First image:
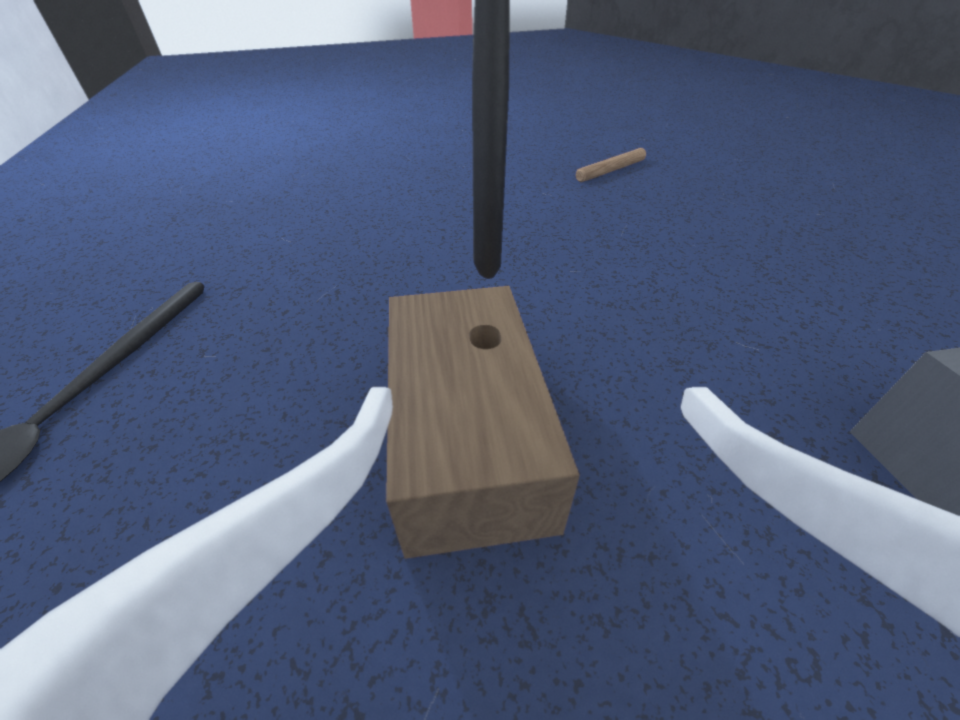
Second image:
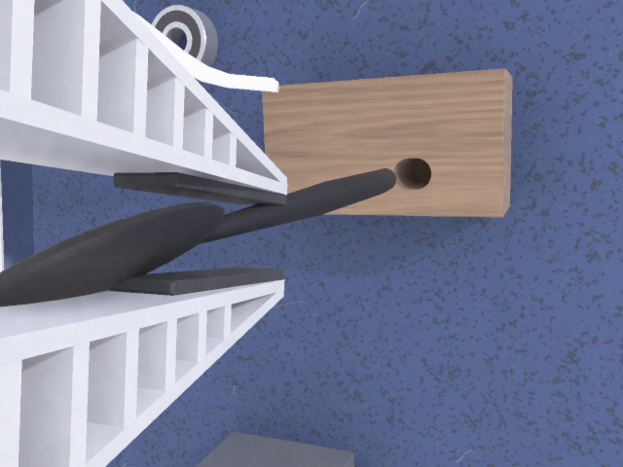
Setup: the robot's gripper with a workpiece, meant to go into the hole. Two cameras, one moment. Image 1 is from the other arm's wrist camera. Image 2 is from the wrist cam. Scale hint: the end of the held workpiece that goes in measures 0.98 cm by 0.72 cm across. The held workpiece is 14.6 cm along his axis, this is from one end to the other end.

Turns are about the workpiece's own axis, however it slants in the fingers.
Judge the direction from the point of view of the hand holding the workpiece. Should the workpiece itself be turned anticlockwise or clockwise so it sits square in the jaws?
clockwise
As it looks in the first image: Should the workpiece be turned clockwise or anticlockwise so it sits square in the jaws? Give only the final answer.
clockwise
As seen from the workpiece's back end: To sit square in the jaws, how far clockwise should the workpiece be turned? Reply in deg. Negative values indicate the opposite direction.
30
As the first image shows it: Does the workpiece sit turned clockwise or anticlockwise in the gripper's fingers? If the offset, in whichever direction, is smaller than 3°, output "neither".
anticlockwise
